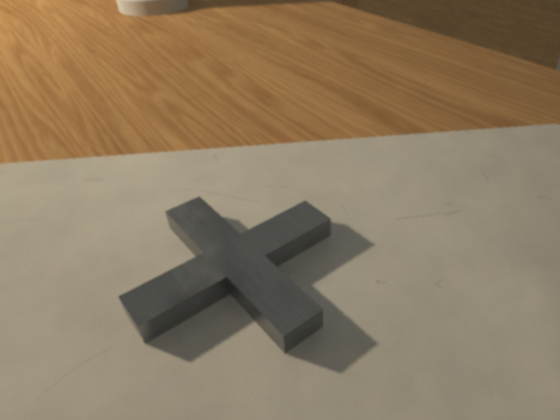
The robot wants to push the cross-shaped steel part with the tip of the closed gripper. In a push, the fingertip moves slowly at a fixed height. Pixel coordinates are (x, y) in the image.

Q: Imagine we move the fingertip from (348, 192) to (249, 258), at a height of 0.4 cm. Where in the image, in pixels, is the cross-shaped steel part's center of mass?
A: (235, 262)

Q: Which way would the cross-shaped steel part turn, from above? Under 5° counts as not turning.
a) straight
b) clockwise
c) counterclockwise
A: a
